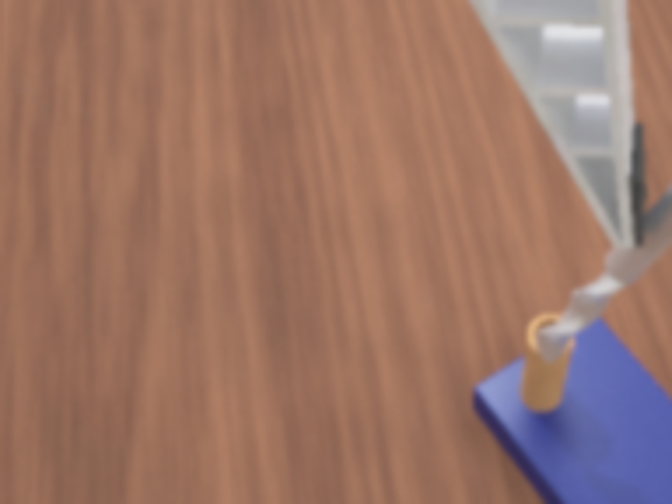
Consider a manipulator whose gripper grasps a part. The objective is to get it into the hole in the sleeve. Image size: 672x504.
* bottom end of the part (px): x=544, y=347
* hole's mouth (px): x=551, y=334
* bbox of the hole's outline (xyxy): [533, 318, 569, 350]
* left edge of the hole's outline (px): x=533, y=331
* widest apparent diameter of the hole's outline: 36 px
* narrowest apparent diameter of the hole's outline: 32 px
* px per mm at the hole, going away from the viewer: 4.0
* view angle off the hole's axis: 30 degrees
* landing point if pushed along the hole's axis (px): x=542, y=355
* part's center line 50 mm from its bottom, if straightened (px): x=567, y=209

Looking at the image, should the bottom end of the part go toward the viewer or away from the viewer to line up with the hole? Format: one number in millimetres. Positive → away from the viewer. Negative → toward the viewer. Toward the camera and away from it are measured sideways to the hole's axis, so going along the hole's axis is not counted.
6

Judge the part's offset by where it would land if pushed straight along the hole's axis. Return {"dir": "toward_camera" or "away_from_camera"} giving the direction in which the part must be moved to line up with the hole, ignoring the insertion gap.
{"dir": "away_from_camera"}

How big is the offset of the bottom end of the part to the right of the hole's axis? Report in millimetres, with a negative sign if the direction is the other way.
-1

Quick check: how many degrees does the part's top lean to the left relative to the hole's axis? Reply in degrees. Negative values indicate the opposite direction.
-19

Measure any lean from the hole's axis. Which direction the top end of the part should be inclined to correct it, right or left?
It should be inclined to the left.
